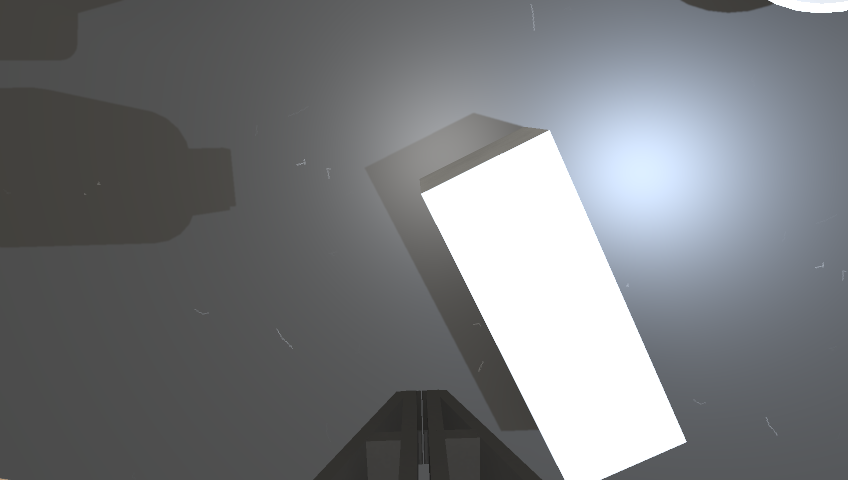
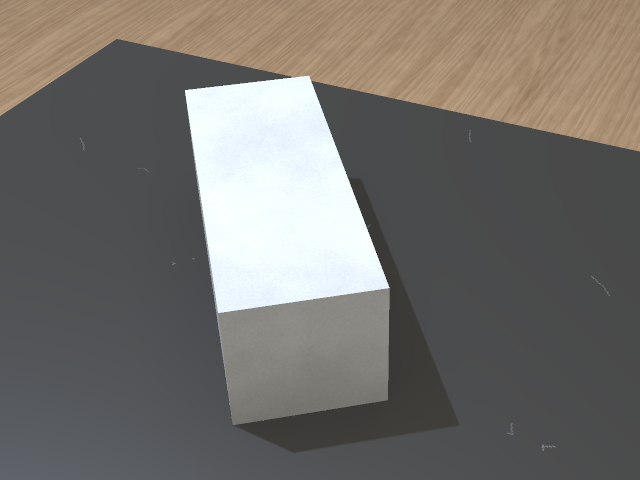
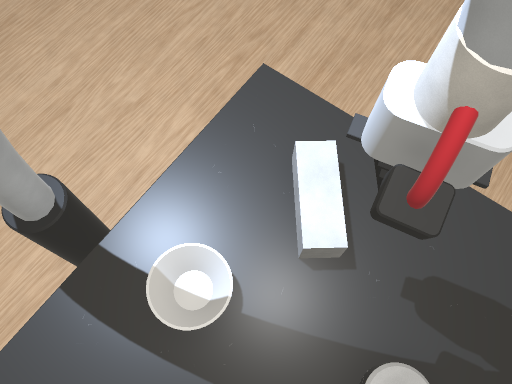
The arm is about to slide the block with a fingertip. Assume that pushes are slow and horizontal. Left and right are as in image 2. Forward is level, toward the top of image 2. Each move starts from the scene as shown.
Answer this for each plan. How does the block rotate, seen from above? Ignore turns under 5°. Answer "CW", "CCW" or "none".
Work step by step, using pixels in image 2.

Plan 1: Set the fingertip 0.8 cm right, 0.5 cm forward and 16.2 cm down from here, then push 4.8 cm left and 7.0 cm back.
Center of mass: (275, 228)
Path: (428, 315) to (299, 463)
Looking along the push, its line passes 7.1 cm left of the center of mass.
Pushing on the left turns it clockwise.
Answer: CW

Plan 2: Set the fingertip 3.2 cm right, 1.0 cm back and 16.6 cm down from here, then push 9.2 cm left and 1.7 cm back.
Center of mass: (275, 228)
Path: (496, 350) to (247, 389)
Looking along the push, its line passes 6.9 cm left of the center of mass.
Pushing on the left turns it clockwise.
Answer: CW
